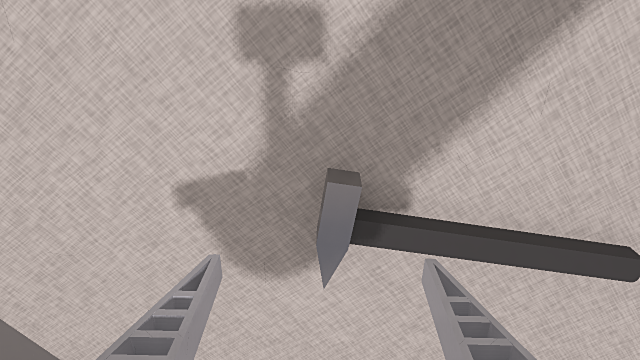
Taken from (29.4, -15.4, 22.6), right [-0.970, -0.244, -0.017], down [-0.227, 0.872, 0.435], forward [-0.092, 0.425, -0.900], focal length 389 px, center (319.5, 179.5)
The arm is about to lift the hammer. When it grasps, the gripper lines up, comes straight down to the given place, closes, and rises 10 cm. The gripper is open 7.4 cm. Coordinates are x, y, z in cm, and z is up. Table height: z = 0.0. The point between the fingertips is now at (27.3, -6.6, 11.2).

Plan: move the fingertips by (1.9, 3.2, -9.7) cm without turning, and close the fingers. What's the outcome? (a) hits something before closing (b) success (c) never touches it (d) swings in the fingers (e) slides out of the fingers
a

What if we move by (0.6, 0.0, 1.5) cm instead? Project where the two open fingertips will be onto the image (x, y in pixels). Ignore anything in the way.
(190, 291) and (415, 296)

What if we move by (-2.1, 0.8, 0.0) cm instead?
(272, 293) and (466, 298)

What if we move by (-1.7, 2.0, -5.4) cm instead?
(274, 236) and (417, 239)
